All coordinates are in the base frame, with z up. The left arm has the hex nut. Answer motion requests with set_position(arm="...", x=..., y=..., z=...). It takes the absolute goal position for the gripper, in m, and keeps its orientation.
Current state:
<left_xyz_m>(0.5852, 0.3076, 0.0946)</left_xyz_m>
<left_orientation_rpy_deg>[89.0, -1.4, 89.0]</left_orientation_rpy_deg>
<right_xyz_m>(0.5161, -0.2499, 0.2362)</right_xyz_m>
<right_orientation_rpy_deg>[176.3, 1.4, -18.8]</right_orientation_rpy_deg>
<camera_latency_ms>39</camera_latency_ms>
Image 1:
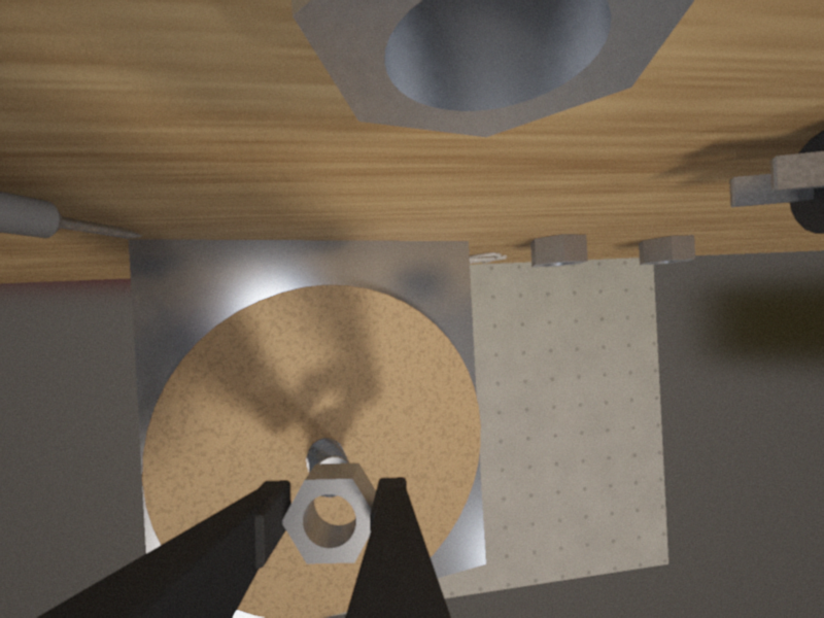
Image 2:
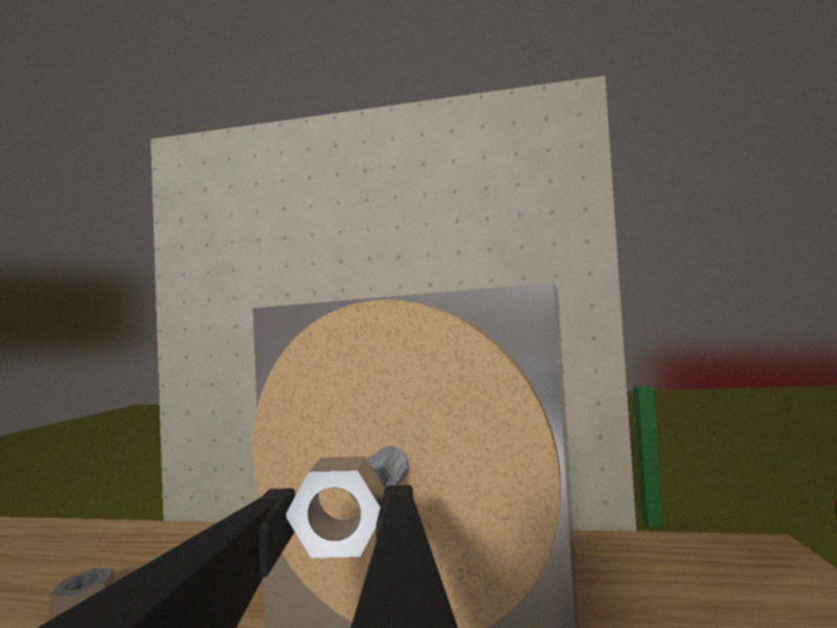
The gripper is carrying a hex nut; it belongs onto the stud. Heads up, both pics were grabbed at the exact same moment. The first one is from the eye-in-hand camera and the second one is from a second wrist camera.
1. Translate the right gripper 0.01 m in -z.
set_position(arm="right", x=0.5161, y=-0.2499, z=0.2262)
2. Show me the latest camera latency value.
39 ms
